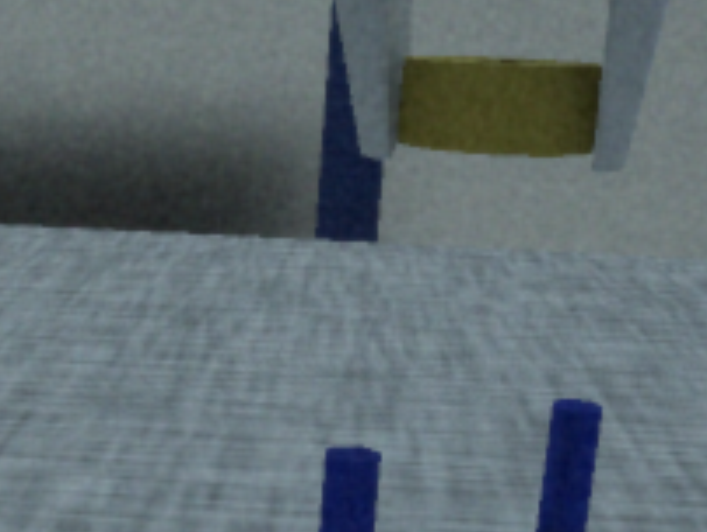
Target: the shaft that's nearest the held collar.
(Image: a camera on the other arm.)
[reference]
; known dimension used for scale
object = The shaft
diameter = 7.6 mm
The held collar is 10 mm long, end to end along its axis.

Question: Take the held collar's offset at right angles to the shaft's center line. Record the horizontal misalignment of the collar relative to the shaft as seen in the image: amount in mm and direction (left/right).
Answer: 14.4 mm right
